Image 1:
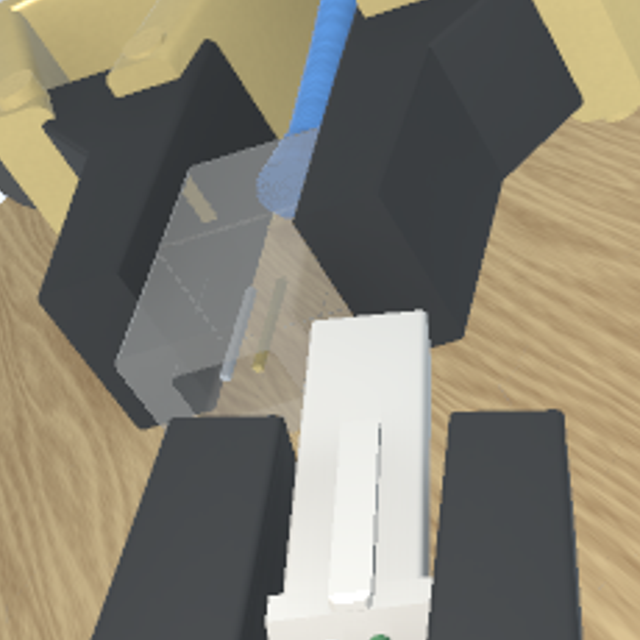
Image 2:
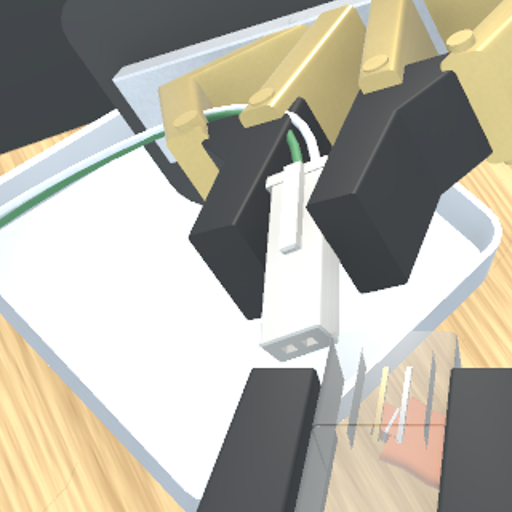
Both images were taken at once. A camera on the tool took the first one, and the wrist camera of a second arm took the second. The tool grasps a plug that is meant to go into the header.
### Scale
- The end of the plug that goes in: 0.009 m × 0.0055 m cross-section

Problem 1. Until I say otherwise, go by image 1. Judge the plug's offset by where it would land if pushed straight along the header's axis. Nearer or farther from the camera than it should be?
nearer

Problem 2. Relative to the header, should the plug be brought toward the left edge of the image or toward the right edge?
It should be brought toward the left edge.

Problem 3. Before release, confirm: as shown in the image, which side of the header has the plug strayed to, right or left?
Right

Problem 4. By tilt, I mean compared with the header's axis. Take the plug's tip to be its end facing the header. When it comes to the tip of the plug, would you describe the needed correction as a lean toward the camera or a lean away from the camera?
Toward

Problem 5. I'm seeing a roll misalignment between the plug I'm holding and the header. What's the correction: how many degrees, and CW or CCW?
20° CCW

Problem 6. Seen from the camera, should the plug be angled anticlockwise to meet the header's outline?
Yes
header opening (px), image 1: (237, 387)
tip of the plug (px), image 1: (372, 340)
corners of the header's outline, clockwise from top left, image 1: (168, 378), (271, 349), (305, 396), (203, 425)
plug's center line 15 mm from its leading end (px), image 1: (364, 481)
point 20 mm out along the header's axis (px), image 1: (173, 606)
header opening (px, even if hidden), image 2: (399, 358)
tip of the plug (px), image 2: (299, 345)
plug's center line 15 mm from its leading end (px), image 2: (303, 252)
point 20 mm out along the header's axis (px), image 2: (416, 239)
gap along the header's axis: 0.9 mm
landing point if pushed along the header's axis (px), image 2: (297, 351)
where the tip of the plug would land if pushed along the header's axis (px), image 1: (373, 331)
